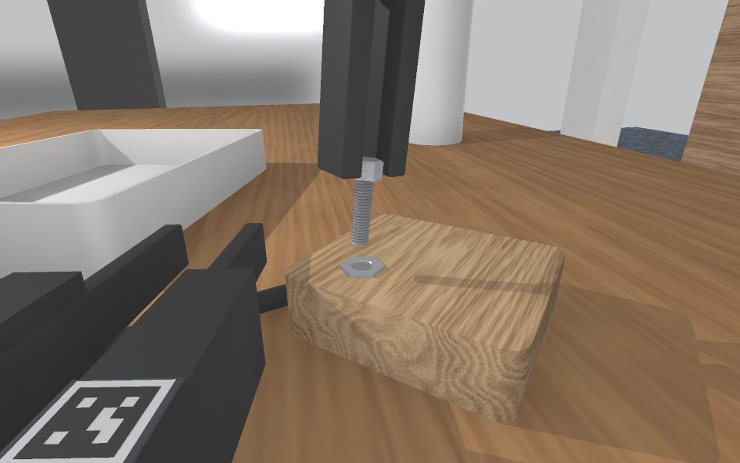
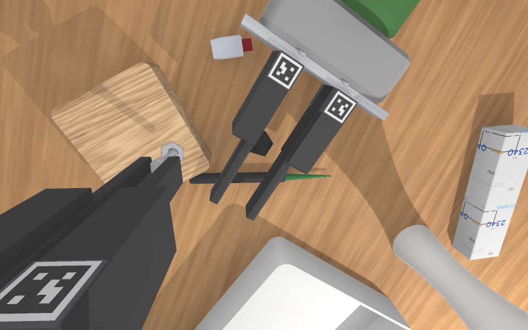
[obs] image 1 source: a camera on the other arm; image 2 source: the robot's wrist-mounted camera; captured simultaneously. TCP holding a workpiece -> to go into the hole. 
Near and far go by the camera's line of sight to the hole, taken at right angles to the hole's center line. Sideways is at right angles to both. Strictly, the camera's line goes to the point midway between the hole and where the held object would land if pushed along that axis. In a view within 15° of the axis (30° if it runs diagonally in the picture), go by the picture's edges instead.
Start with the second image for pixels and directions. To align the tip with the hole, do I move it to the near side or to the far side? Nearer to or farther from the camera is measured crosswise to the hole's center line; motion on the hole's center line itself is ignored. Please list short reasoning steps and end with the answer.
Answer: The second image: tip at [173, 153], hole at [172, 153]
The first image: tip at [359, 243], hole at [362, 265]
Let g be the gap along the axis, d the offset away from the second image's camera, and s the offset to the right in the second image
s ≈ 0.5 mm
In the second image it looks 0.1 mm out along the axis: 0.36 g + 0.93 d = 0.1
In the first image it looks 7.4 mm out along the axis: 0.89 g + 0.45 d + 0.03 s = 7.4
Solving: g = 10.2 mm, d = -3.9 mm
=> far side

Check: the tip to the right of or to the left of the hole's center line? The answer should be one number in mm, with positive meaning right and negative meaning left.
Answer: 0.5
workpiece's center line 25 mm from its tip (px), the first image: [365, 169]
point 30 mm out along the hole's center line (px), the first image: [360, 183]
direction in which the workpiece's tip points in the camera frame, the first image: [-0.08, 0.94, 0.34]
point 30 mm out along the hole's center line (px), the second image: [163, 168]
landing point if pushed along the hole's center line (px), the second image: [176, 149]
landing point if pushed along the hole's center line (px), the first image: [360, 270]
